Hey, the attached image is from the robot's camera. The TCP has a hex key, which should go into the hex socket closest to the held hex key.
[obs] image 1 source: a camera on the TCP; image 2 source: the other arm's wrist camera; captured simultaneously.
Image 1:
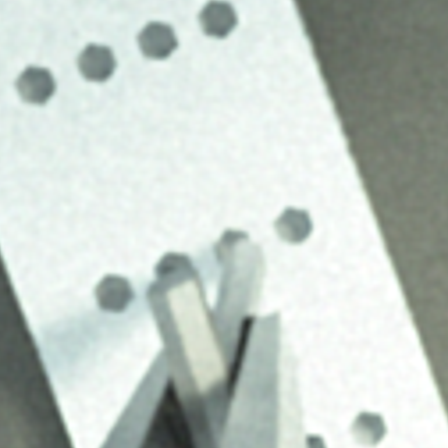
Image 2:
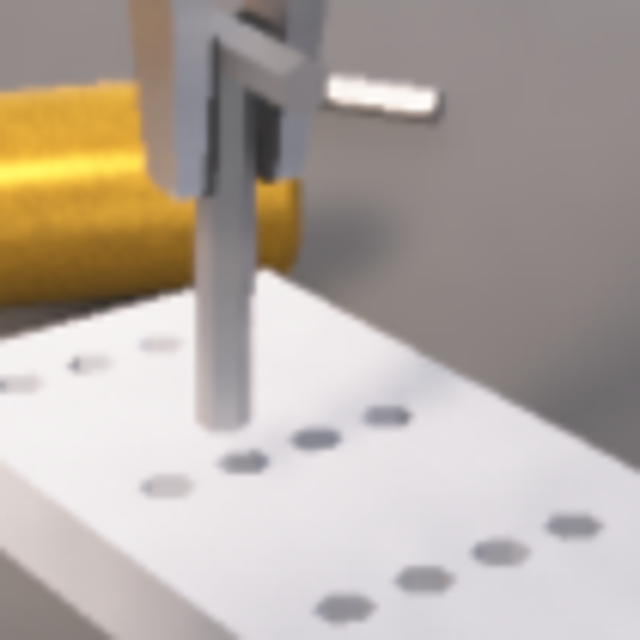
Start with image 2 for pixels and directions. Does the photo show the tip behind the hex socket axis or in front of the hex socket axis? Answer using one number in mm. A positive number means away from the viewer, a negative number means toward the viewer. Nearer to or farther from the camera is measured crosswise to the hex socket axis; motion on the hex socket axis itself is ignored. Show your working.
Image 2: tip at (223, 424), hex socket at (243, 462)
Image 1: tip at (247, 257), hex socket at (233, 248)
Let g be the gap along the axis, d the offset away from image 2's camera, and s the offset to the right in image 2
s ≈ -2.1 mm
In image 2 it looks 4.2 mm out along the axis: 0.9 g + 0.43 d = 4.2
In image 1 it looks 1.1 mm out along the axis: 0.39 g + 0.92 d - 0.07 s = 1.1
Solving: g = 5.2 mm, d = -1.2 mm
Answer: -1.2
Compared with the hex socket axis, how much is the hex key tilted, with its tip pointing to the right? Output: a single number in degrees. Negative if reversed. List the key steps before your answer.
Tip at (223, 424)
30 mm back along its center line: (226, 168)
If it were straight, that would be at (213, 166)
The difference has a component of 13.7 px to the right
At about 9.4 px/mm, that's 13.7 / 9.4 = 1.5 mm
Its rear end leans asin(1.5 / 30) = 3° that way, so its tip points to the left
Answer: -3
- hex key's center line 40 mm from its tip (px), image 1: (218, 395)
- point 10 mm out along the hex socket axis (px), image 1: (230, 276)
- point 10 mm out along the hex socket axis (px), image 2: (240, 379)
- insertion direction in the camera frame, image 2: [0.01, 0.94, 0.34]
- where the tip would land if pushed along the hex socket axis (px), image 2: (224, 468)
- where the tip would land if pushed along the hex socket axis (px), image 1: (248, 243)
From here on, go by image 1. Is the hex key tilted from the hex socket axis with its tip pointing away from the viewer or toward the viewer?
away
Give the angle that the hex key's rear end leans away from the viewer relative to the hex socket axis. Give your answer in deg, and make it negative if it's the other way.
-2
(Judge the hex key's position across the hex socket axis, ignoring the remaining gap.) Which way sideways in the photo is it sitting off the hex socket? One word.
right
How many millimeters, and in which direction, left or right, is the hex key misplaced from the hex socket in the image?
2.2 mm, right
